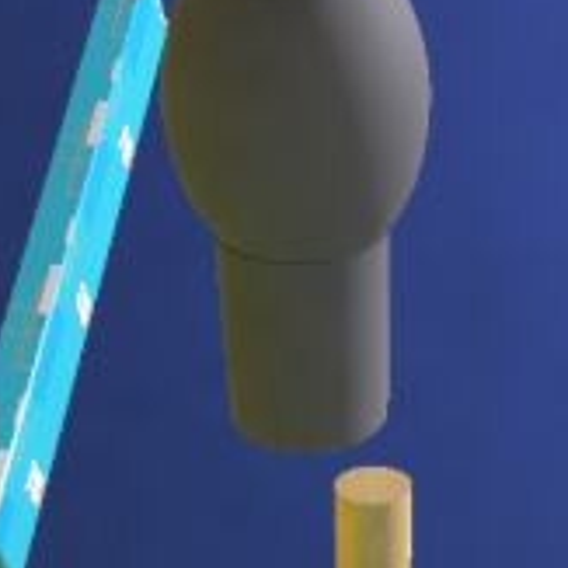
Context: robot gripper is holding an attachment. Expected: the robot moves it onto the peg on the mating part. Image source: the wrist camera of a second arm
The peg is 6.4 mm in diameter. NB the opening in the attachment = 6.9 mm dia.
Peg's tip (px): (373, 484)
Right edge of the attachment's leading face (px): (387, 413)
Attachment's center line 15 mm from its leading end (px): (301, 223)
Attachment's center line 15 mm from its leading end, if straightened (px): (302, 217)
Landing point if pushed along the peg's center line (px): (311, 470)
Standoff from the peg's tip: 4.9 mm
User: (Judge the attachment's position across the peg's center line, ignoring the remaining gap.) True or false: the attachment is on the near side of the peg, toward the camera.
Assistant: False
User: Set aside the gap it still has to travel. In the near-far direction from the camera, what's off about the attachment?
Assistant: It's too far from the camera.
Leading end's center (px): (309, 414)
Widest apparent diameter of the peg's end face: 77 px
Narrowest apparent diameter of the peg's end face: 37 px
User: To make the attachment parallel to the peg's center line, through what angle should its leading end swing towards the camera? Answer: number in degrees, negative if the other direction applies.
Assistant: +5
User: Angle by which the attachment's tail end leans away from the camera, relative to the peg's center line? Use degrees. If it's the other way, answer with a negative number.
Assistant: -5
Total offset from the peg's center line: 5.7 mm
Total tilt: 5 deg
